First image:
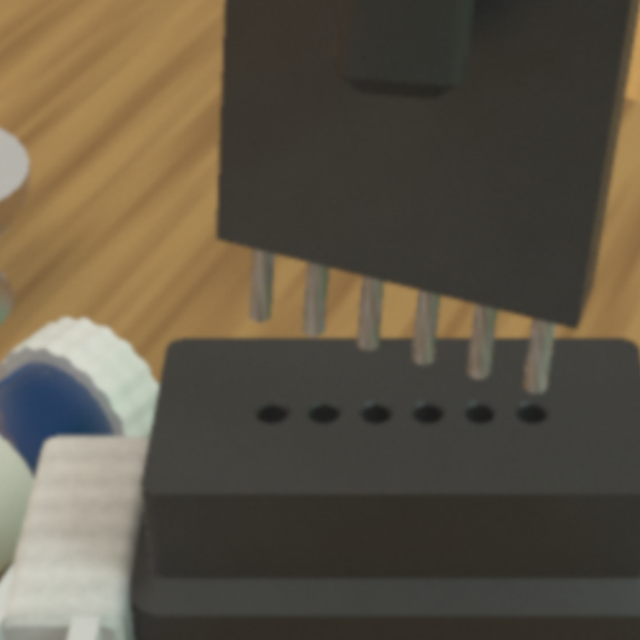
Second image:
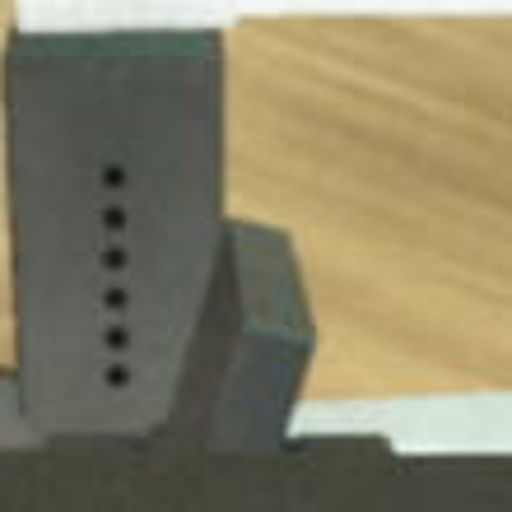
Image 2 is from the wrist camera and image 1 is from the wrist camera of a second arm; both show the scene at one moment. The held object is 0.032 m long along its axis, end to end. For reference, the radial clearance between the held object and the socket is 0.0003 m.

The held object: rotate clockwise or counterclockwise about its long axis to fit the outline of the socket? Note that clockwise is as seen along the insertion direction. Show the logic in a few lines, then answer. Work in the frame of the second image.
Across its tip, its midline runs from [205, 334] to [217, 337]
Matched to the socket, that would run from [205, 336] to [217, 336]
So it's rolled about 17° clockwise
=> Counterclockwise
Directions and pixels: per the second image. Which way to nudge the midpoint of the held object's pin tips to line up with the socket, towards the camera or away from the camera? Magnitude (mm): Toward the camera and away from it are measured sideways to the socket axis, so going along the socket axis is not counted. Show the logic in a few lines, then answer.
The second image: tip at [211, 336], socket at [115, 280]
The first image: tip at [395, 350], socket at [402, 412]
Let g be the gap along the axis, d the offset away from the second image's camera, and s the offset to the right in the second image
s ≈ 7.6 mm
In the second image it looks 3.9 mm out along the axis: 0.36 g + 0.93 d - 0.07 s = 3.9
In the first image it looks 3.7 mm out along the axis: 0.76 g - 0.65 s = 3.7
Solving: g = 11.4 mm, d = 0.4 mm
=> 0.4 mm towards
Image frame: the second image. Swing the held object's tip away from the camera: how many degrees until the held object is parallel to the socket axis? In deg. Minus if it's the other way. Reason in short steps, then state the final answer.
Tip at [211, 336]
20 mm back along its center line: [221, 429]
If it were straight, that would be at [221, 453]
The difference has a component of 23.1 px towards the camera
At about 13.49 px/mm, that's 23.1 / 13.49 = 1.7 mm
Its back end leans asin(1.7 / 20) = 5° that way, so its tip points away from the camera
=> -5
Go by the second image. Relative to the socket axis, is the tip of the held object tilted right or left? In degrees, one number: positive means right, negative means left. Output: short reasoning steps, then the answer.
Tip at [211, 336]
20 mm back along its center line: [221, 429]
If it were straight, that would be at [221, 453]
The difference has a component of 0.1 px left
At about 15.09 px/mm, that's 0.1 / 15.09 = 0.0 mm
Its back end leans asin(0.0 / 20) = 0° that way
=> 0
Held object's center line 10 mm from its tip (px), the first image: [408, 214]
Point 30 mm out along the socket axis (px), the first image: [400, 20]
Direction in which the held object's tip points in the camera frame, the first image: [-0.09, 0.86, 0.51]
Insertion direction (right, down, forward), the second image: [0.03, -0.46, 0.89]
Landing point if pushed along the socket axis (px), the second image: [207, 282]
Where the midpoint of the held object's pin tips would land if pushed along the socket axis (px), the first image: [396, 489]
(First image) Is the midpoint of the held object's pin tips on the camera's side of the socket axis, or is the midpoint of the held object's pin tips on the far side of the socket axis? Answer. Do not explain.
Camera's side
